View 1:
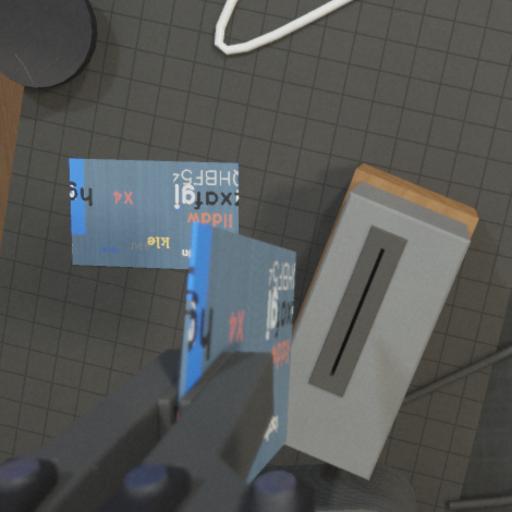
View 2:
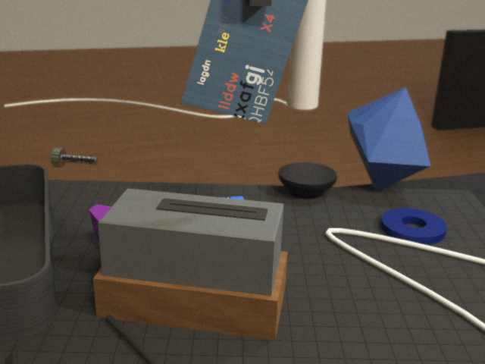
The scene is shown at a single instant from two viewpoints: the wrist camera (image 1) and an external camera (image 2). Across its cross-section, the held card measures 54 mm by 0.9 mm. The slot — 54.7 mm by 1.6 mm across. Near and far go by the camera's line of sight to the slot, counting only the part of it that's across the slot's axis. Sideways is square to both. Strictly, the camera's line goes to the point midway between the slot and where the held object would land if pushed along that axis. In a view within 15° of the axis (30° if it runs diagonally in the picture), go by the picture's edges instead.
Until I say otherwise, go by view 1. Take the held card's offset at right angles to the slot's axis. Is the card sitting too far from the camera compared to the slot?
No
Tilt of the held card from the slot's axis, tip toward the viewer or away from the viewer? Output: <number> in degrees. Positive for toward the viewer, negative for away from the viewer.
-15.2
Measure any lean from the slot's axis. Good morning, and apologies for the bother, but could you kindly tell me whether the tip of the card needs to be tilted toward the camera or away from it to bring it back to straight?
Toward
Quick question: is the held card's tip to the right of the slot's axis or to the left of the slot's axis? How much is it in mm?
left, 15.2 mm
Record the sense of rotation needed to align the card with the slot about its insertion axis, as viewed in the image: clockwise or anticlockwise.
clockwise
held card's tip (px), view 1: (290, 344)
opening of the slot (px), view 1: (356, 313)
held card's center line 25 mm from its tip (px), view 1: (270, 352)
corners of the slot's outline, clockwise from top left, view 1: (380, 249), (384, 251), (333, 375), (330, 373)
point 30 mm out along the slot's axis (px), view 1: (345, 341)
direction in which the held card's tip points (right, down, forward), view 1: [0.04, 0.18, 0.98]
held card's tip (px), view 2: (224, 113)
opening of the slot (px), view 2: (212, 207)
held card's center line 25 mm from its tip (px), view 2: (236, 74)
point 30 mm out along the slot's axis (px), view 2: (212, 163)
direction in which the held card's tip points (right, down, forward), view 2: [-0.30, 0.89, 0.35]
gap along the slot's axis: 56.7 mm
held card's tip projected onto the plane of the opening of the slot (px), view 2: (223, 198)
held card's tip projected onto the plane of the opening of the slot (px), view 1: (324, 289)
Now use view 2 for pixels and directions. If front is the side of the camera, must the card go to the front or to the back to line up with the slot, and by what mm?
To the front, 13.9 mm.
